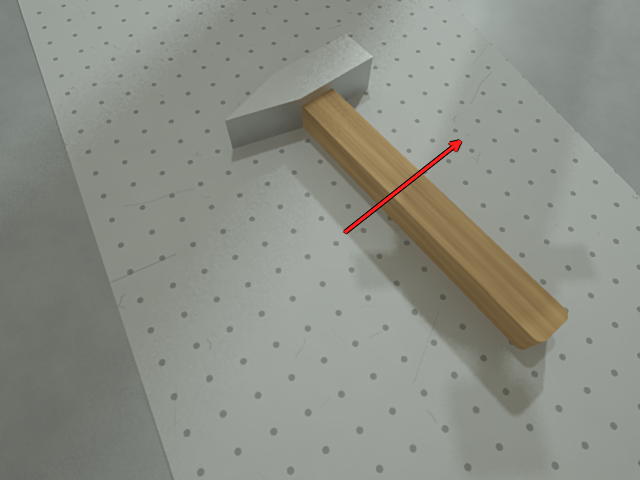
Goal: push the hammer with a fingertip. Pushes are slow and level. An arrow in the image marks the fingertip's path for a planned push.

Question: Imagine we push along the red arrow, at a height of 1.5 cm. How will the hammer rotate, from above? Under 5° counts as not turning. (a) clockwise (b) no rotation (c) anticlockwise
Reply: c

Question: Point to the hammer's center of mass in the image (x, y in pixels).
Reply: (319, 100)
